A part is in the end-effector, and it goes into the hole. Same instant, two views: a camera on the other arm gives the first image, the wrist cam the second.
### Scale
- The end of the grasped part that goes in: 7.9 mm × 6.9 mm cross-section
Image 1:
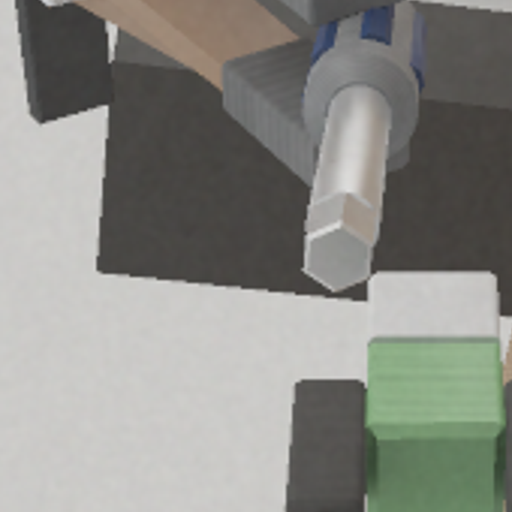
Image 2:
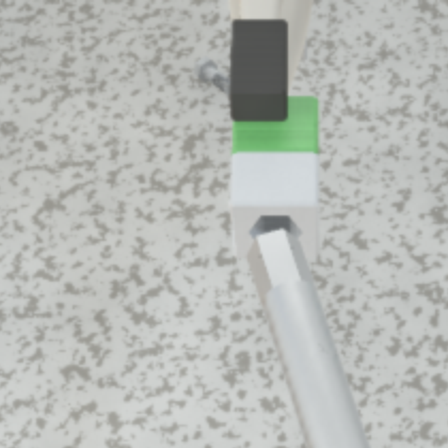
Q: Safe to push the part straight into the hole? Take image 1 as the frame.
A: No. Swing the part's rear end 15° towards the camera, pivoting on its tip. Twist it 6° clockwise, as seen from its rear end. Shift the part 9.6 mm right. Then slide it straight in.
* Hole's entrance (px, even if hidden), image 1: (432, 326)
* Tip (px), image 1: (337, 258)
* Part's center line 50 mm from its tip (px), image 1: (358, 124)
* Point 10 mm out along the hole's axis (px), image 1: (431, 268)
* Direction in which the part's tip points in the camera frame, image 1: [0.00, 0.35, -0.94]
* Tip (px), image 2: (272, 246)
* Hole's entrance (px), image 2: (275, 232)
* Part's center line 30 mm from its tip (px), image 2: (327, 415)
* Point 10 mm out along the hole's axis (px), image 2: (274, 282)
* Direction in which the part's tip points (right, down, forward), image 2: [-0.27, -0.84, 0.47]
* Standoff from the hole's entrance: 11.8 mm
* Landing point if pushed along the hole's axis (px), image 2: (273, 186)
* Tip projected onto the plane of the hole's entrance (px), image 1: (334, 326)
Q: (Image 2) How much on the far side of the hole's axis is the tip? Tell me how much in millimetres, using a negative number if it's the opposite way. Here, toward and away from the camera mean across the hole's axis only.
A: -9.6
